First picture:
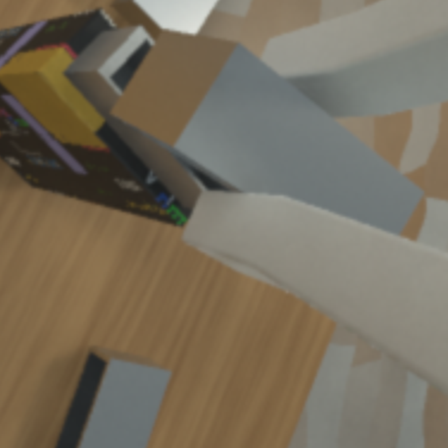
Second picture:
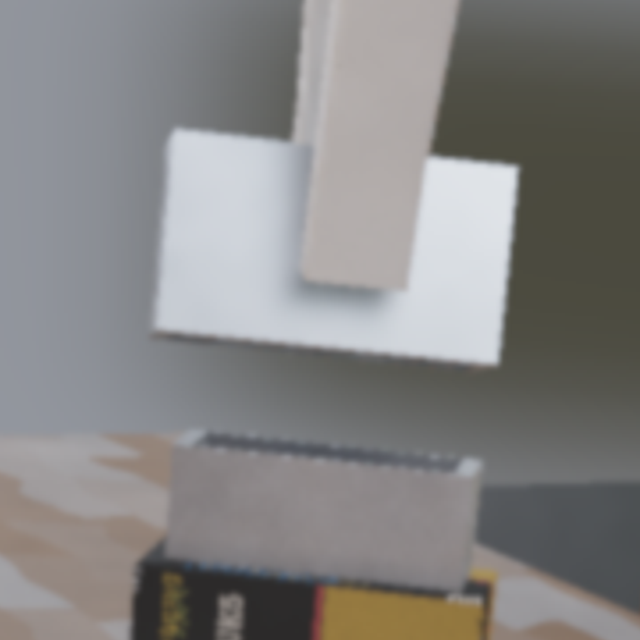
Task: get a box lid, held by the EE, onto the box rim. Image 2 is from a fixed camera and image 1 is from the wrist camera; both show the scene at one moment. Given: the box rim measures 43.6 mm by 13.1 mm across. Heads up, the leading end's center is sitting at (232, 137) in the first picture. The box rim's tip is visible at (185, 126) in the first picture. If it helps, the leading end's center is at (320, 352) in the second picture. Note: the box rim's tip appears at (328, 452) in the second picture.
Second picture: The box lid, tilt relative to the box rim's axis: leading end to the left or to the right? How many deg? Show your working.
Leading end at (320, 352)
10 mm back along its center line: (327, 281)
If it were straight, that would be at (326, 281)
The difference has a component of 0.9 px to the right
At about 7.0 px/mm, that's 0.9 / 7.0 = 0.1 mm
Its back end leans asin(0.1 / 10) = 1° that way, so its leading end points to the left
=> 1 degree left
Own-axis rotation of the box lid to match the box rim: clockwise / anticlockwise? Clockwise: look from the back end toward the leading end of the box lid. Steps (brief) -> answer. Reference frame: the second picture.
Across its leading end, its midline runs from (152, 335) to (485, 368)
Matched to the box rim, that would run from (156, 338) to (487, 366)
So it's rolled about 15° anticlockwise
=> Clockwise
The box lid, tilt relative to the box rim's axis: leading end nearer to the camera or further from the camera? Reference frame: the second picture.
Nearer
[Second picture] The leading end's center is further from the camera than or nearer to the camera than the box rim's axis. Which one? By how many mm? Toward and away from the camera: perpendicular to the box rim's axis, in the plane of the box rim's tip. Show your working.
The second picture: leading end at (320, 352), box rim at (328, 452)
The first picture: leading end at (232, 137), box rim at (185, 126)
Let g be the gap along the axis, d the offset away from the second picture's camera, and s the offset to the right in the second picture
s ≈ -2.3 mm
In the second picture it looks 14.1 mm out along the axis: 0.98 g + 0.18 d = 14.1
In the first picture it looks 1.6 mm across the axis (down is positive): 0.83 d - 0.55 s = 1.6
Solving: g = 14.3 mm, d = 0.4 mm
=> 0.4 mm further
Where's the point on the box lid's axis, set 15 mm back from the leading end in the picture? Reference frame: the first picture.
(273, 154)
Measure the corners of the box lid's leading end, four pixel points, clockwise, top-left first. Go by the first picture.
(163, 28), (333, 157), (290, 228), (109, 112)
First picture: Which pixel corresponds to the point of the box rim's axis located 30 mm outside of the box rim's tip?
(279, 131)
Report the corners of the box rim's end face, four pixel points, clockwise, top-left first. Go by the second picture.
(172, 444), (190, 429), (482, 460), (472, 476)
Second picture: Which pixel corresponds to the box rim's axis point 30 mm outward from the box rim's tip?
(345, 243)
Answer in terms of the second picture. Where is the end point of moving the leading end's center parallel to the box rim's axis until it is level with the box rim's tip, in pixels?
(312, 450)
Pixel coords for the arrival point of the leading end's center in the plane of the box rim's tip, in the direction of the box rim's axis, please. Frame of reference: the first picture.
(191, 134)
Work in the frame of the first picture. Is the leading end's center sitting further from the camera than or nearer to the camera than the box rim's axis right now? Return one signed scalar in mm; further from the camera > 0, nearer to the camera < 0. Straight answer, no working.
1.7
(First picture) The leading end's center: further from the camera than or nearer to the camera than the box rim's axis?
Further
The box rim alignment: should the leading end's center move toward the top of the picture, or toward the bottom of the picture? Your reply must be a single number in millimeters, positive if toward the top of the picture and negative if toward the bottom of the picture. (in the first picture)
1.6
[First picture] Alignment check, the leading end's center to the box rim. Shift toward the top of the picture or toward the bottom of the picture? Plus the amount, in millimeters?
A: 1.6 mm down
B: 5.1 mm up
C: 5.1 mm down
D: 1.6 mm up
D
